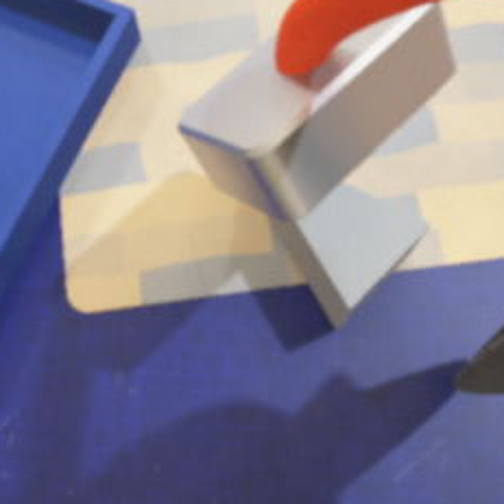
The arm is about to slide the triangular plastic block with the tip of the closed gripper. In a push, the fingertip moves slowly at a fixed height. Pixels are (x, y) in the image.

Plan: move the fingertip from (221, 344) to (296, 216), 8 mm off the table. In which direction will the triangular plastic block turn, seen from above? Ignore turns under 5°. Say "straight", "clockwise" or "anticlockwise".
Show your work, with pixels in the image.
In the image, it goes mostly up.
The center of mass is at (333, 236). Projected to the push's height, it's at (331, 244).
The push's line passes left of the center of mass.
Pushing up, left of the center of mass, turns it clockwise.
Answer: clockwise
